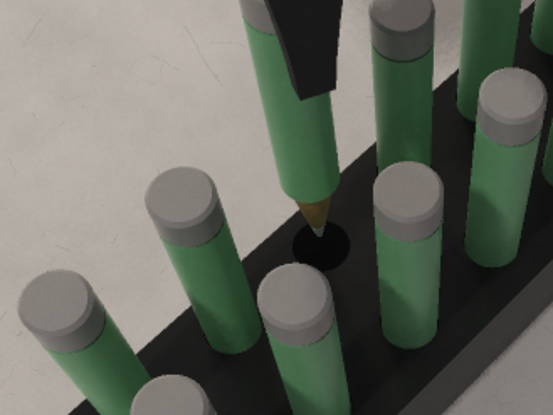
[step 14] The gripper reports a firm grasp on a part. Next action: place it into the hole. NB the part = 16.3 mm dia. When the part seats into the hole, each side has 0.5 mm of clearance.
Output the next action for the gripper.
It's lined up and straight, so push it straight in.
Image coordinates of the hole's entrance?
(321, 246)
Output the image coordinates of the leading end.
(319, 234)
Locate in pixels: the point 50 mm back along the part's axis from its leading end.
(302, 134)
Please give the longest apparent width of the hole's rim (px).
58 px
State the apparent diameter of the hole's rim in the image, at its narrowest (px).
51 px
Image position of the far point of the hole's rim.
(316, 221)
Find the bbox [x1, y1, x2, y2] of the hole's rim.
[292, 221, 349, 271]
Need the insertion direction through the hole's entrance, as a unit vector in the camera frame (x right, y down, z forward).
[-0.03, 0.35, 0.94]
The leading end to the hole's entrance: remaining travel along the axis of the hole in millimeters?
6.2 mm
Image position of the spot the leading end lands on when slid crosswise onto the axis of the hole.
(319, 235)
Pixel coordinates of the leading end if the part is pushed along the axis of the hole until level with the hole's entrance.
(321, 244)
